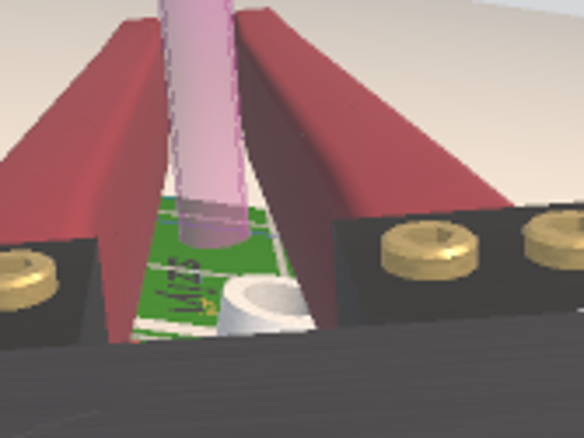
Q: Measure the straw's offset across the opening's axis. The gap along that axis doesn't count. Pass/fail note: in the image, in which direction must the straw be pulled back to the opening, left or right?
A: Right
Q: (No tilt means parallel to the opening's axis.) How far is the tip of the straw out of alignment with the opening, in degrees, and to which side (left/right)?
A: 13 degrees, right
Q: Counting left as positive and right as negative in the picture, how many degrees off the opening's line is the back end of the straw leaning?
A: 13°
